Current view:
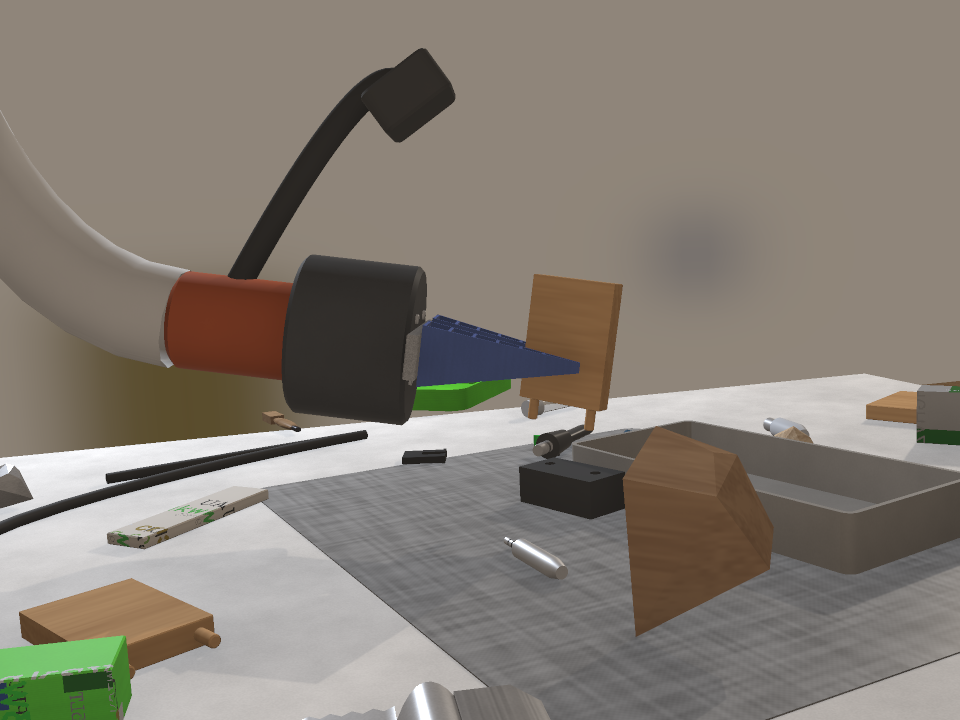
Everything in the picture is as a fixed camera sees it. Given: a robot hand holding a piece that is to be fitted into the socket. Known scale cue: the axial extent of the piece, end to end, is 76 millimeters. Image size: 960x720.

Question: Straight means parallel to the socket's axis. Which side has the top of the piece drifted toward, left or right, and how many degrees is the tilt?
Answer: Right, 9.0°
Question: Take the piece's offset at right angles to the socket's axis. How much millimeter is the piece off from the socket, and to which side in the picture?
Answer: 5.6 mm to the left
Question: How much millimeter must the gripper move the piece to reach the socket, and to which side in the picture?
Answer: 5.6 mm to the right
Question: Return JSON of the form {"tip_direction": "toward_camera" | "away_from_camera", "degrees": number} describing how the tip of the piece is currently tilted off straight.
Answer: {"tip_direction": "toward_camera", "degrees": 2.0}
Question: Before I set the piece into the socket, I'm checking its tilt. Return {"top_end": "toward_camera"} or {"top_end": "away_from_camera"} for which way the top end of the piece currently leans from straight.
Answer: {"top_end": "away_from_camera"}
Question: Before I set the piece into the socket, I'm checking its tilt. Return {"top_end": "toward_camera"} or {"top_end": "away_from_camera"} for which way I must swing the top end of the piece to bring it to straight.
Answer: {"top_end": "toward_camera"}
